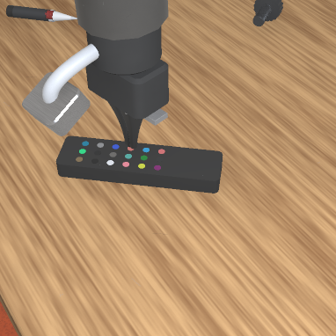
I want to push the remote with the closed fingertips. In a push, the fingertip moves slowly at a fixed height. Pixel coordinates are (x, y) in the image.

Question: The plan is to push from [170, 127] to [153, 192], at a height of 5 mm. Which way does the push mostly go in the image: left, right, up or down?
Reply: down

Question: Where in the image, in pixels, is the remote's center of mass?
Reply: [140, 163]

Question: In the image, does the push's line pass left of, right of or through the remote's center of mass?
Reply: Right of it

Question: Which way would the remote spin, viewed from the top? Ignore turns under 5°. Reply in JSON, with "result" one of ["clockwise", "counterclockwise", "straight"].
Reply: {"result": "clockwise"}
